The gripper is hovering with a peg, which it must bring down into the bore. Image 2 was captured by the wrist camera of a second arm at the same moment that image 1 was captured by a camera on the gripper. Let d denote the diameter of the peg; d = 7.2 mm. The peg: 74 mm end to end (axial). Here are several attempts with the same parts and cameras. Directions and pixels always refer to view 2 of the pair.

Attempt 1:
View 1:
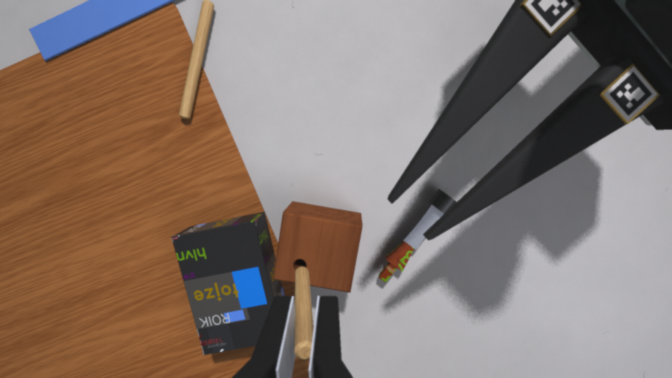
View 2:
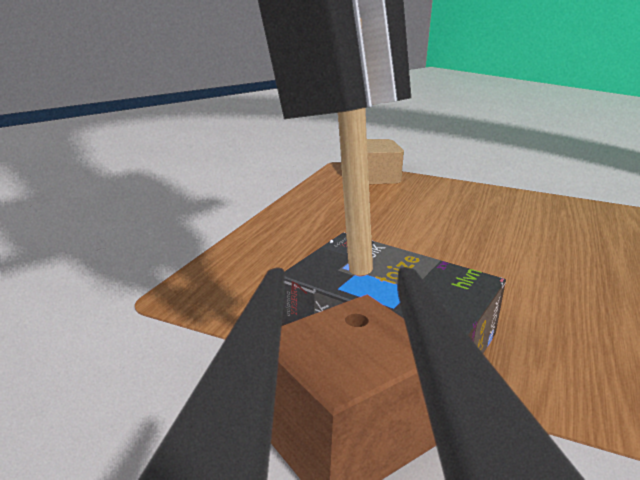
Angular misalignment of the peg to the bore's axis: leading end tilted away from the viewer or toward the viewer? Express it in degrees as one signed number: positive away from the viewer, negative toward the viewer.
5.7

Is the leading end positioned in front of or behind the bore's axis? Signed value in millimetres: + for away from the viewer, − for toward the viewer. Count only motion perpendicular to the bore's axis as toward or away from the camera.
-5

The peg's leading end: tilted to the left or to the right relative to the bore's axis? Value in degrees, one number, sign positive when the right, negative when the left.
6.0
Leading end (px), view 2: (361, 272)
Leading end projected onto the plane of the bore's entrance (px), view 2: (357, 329)

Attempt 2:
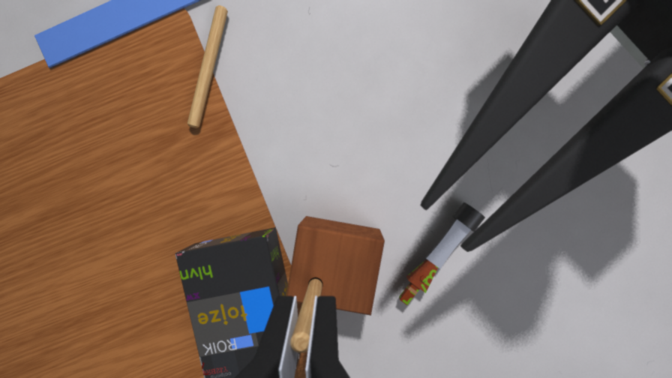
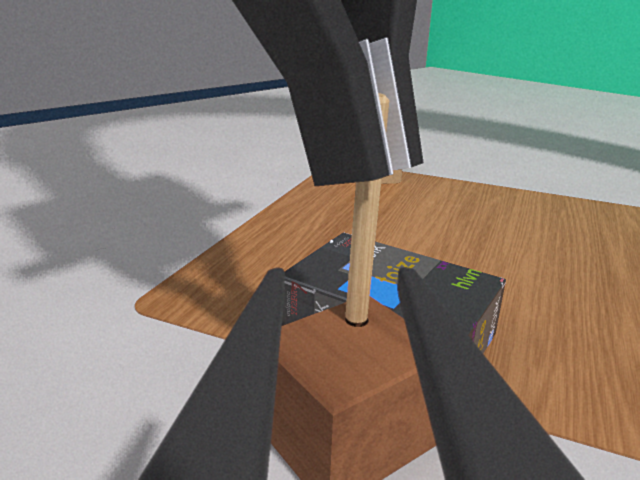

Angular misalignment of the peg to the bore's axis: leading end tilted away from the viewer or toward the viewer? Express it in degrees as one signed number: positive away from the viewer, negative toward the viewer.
2.9

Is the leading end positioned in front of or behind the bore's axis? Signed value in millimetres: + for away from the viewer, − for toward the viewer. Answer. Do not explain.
0

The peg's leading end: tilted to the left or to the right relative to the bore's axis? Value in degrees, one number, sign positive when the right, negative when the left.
-1.2
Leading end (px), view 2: (356, 319)
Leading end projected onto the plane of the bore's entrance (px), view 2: (356, 319)

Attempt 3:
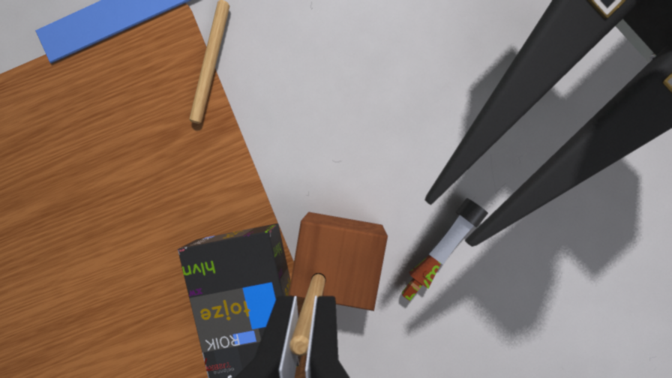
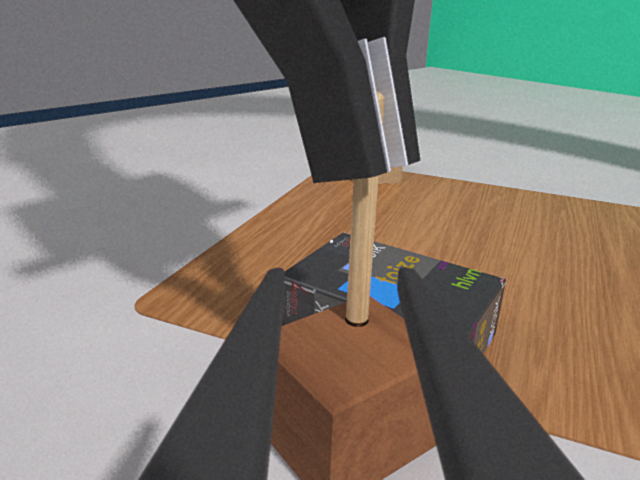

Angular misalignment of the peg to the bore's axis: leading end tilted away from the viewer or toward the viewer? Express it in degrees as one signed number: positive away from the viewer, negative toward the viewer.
0.0

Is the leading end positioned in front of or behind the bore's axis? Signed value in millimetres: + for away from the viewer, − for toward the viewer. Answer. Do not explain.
0

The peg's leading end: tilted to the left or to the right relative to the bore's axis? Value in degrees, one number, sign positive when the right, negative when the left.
0.0
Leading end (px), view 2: (356, 319)
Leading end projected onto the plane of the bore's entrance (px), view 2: (356, 320)
